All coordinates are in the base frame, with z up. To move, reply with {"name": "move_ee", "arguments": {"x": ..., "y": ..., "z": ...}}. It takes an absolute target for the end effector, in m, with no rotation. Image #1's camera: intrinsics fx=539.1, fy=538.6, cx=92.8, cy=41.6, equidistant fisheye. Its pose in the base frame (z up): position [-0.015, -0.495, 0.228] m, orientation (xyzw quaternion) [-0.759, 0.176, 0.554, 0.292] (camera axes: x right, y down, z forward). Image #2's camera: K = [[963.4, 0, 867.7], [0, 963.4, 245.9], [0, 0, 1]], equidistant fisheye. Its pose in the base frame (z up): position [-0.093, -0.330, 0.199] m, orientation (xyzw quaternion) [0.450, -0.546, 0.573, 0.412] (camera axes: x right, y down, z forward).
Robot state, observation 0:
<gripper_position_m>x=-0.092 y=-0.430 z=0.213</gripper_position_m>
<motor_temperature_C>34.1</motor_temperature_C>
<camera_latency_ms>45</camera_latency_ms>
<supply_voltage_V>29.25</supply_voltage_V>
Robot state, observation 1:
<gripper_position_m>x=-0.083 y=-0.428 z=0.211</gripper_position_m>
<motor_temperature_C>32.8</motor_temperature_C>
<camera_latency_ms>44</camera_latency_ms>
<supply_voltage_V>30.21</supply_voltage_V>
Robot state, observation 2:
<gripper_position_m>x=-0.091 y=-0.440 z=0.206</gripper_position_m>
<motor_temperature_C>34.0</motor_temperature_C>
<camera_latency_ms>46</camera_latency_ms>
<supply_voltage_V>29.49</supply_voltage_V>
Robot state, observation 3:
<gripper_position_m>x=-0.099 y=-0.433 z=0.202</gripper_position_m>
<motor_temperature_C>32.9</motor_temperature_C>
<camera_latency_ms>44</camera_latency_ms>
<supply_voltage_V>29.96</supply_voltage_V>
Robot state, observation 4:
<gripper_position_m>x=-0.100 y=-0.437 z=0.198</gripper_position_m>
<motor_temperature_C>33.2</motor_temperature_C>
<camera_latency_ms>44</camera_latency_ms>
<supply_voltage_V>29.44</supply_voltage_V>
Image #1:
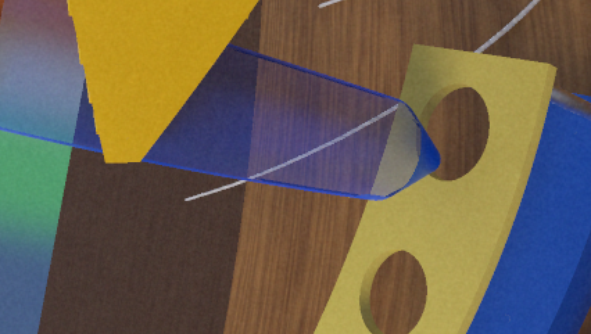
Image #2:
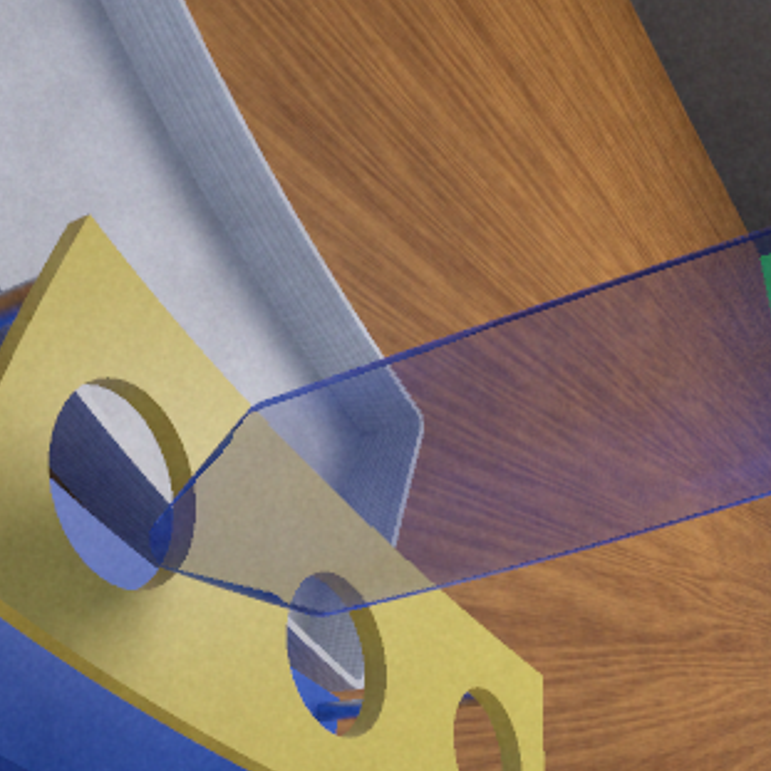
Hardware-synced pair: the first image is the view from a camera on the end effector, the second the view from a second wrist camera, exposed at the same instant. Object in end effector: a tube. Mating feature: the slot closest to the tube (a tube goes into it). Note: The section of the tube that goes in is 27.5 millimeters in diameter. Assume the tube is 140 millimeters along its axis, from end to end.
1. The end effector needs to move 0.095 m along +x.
{"name": "move_ee", "arguments": {"x": -0.005, "y": -0.437, "z": 0.198}}
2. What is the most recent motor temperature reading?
33.2 C
